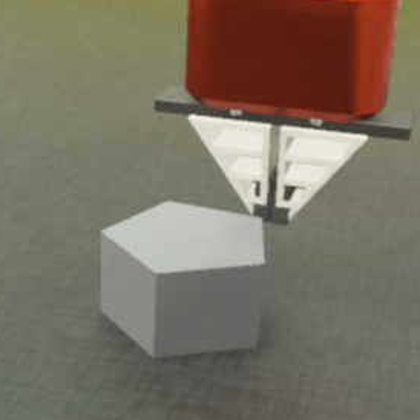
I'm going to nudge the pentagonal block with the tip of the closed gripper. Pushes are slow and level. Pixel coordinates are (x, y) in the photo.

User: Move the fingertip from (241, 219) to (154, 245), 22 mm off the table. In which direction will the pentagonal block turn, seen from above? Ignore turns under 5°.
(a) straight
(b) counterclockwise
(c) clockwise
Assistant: b
